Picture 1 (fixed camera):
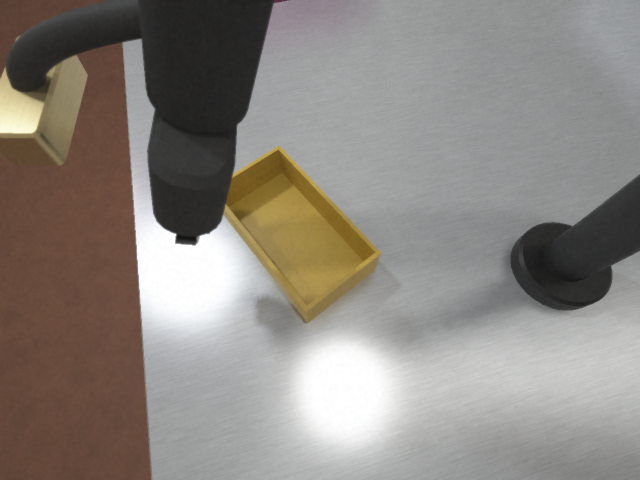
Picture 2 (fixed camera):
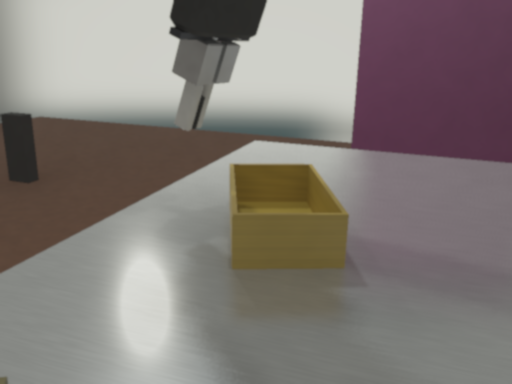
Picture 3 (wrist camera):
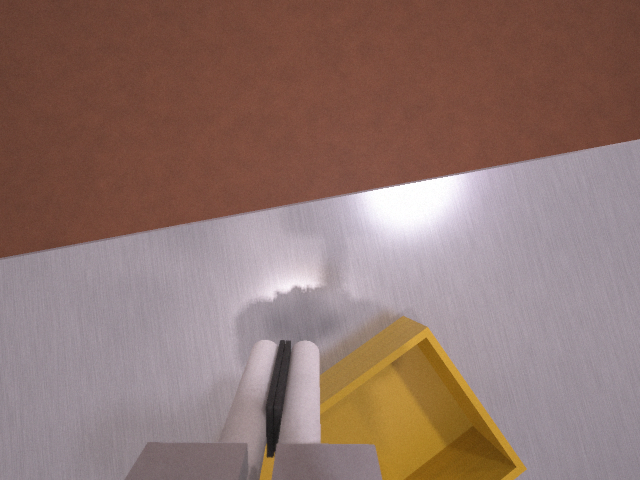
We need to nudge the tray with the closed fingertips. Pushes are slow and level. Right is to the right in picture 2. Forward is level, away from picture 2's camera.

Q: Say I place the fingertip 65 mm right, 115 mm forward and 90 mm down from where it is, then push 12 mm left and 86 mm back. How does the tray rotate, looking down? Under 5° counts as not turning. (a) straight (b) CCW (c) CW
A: b
